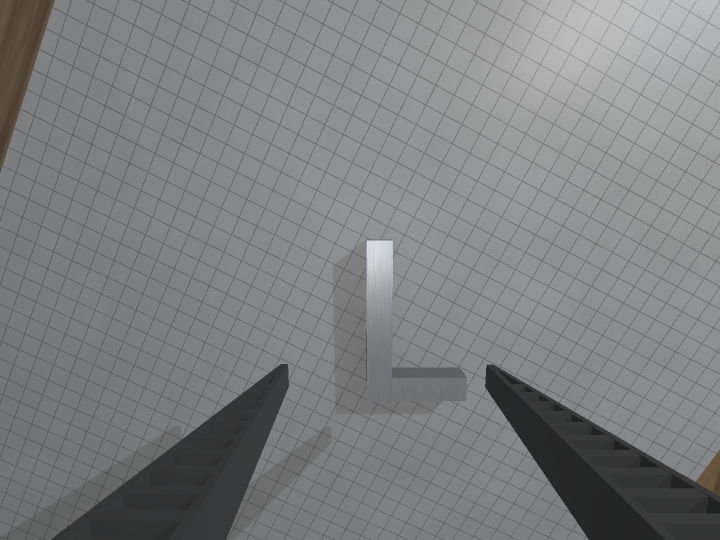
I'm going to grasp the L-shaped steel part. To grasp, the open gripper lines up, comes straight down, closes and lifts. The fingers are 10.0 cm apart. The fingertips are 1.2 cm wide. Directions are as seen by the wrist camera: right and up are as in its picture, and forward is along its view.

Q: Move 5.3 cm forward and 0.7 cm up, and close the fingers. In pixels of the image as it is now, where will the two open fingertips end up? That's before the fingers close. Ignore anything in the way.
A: (306, 339) and (453, 339)

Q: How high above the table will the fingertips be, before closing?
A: 0.5 cm

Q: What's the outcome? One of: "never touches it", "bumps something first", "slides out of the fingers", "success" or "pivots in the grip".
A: success

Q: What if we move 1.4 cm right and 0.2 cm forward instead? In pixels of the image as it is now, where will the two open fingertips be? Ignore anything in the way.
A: (316, 373) and (511, 374)

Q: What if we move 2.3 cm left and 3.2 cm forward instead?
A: (262, 357) and (425, 357)

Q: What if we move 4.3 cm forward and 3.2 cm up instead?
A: (303, 303) and (458, 303)

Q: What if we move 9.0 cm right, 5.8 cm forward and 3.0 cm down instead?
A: (436, 389) and (580, 390)

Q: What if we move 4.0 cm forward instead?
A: (303, 353) and (460, 354)

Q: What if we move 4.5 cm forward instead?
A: (304, 351) and (457, 352)

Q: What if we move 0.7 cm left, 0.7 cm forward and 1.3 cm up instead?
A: (277, 346) and (466, 346)
